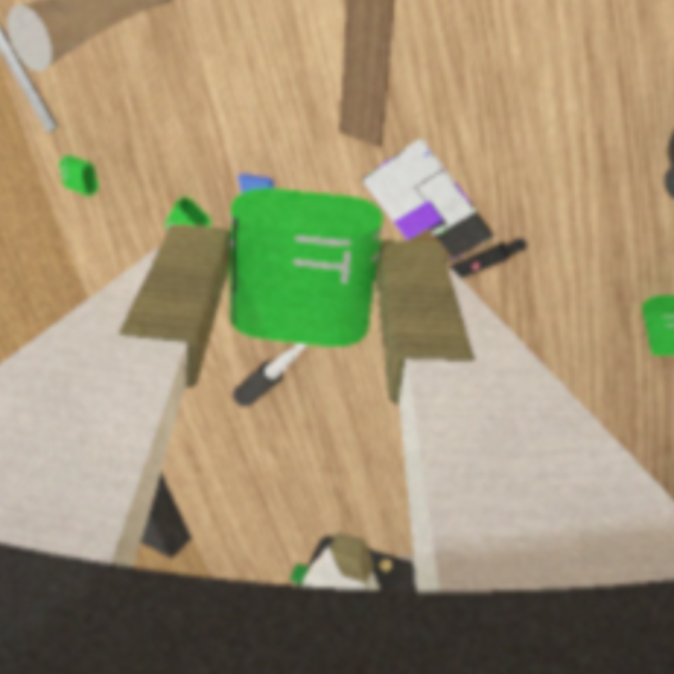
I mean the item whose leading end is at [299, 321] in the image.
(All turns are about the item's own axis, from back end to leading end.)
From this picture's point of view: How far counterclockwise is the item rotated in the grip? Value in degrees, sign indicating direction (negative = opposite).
-4
